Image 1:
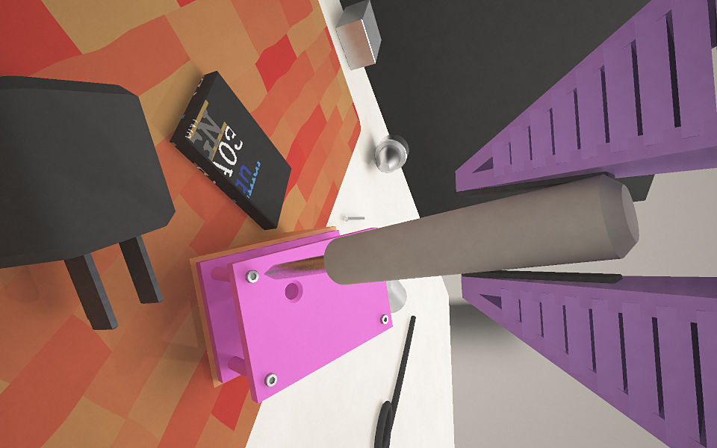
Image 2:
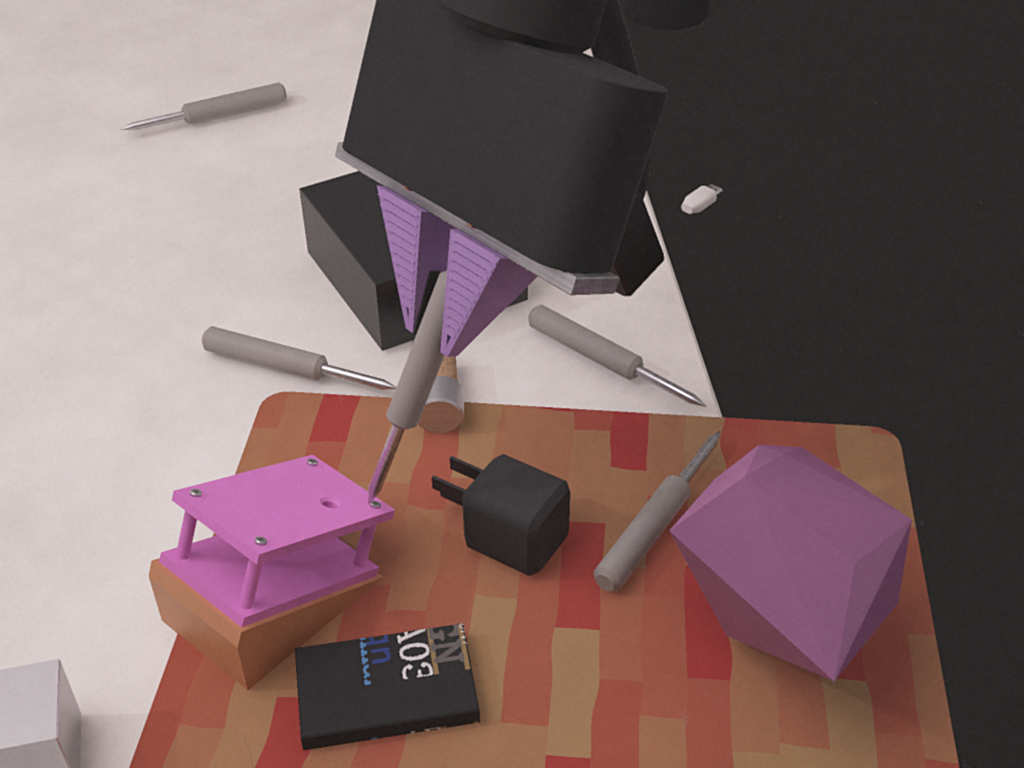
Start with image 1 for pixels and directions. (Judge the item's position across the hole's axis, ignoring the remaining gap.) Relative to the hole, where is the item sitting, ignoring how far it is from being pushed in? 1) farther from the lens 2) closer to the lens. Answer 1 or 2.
2

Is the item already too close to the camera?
Yes

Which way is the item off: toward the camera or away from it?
Toward the camera, 13.5 mm.

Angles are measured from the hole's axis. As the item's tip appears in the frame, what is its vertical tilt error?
Tip tilted down

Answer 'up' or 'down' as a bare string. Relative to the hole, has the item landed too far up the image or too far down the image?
up

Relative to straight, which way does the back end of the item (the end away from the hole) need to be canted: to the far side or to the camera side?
Far side

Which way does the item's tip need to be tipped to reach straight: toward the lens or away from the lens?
Toward the lens, by 2°.

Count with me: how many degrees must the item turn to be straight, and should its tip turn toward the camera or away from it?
2 degrees, toward the camera.
